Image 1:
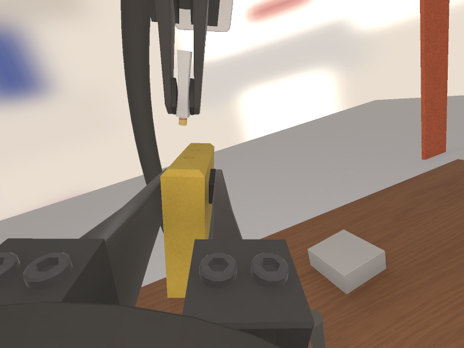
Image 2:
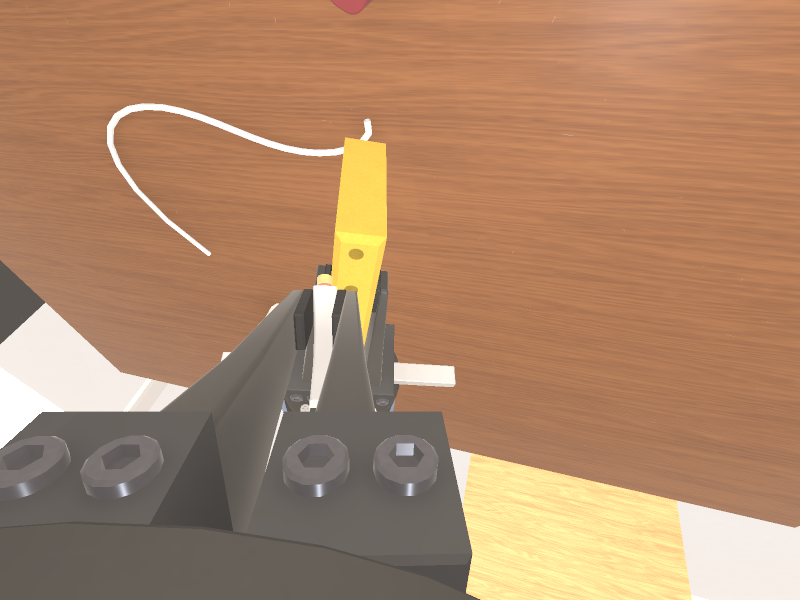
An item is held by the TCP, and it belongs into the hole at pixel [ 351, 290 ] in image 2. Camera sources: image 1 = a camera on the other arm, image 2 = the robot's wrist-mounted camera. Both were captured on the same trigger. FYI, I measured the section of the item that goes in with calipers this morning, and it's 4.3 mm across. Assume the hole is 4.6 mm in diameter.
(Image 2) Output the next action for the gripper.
Swing the item's tail end 5° to the left and 8° nearer to the camera, pivoting on its tip. Shift the item 0.81 cm to the right and 1.63 cm further from the camera. Then push it straight in.
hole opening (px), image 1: (194, 150)
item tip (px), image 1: (182, 124)
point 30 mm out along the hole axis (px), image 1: (193, 84)
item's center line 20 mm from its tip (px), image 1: (183, 85)
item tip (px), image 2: (324, 278)
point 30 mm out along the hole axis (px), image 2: (346, 370)
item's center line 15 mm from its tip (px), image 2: (324, 325)
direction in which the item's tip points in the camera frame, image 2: [-0.08, -0.86, 0.51]
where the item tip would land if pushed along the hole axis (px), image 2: (328, 251)
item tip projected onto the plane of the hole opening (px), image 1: (183, 144)
